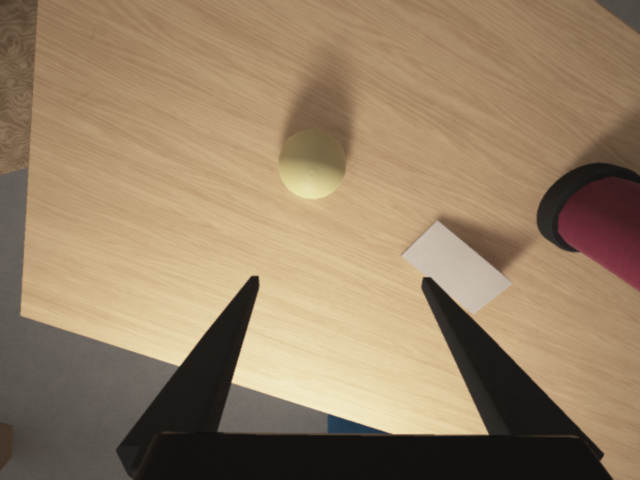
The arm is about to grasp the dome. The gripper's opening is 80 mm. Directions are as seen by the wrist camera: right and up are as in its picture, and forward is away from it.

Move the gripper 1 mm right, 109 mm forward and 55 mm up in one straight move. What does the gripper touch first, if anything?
Nothing

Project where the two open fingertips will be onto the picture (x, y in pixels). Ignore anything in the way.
[285, 198] and [380, 199]

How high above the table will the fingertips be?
51 mm

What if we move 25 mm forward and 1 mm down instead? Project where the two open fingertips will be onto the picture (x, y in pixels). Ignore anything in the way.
[267, 277] and [407, 278]

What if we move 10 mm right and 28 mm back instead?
[271, 289] and [470, 291]
